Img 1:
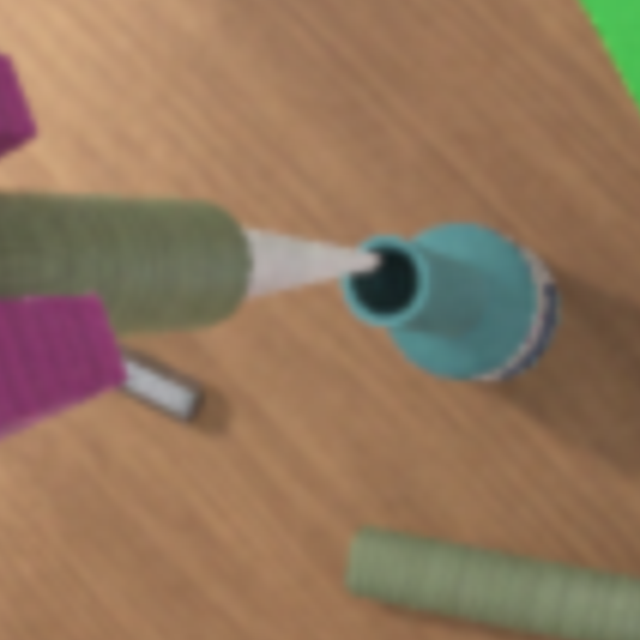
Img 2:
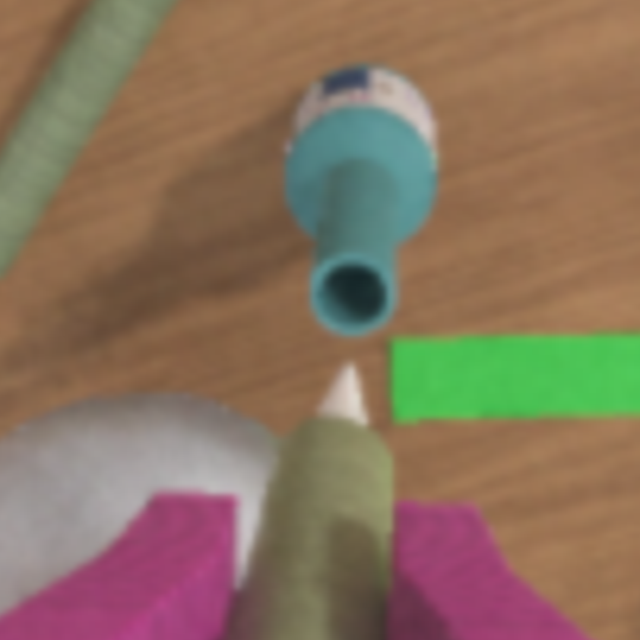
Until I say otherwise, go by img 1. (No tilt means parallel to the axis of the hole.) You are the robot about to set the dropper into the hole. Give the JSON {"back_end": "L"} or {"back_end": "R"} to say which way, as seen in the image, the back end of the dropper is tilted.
{"back_end": "L"}
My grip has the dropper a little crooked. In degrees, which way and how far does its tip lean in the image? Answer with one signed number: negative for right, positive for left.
-8°
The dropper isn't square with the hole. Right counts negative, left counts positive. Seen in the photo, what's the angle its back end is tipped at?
8°
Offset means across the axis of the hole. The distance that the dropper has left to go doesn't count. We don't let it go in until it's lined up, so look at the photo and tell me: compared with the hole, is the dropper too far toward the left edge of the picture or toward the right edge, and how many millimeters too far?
Toward the right edge, 3.1 mm
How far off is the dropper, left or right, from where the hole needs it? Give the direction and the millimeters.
3.1 mm right
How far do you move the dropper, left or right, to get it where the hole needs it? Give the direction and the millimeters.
3.1 mm left
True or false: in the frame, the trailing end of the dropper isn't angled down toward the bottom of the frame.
False
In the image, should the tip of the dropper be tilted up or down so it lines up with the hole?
down
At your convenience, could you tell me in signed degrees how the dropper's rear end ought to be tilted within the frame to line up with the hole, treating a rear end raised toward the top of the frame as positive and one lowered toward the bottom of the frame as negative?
+4°
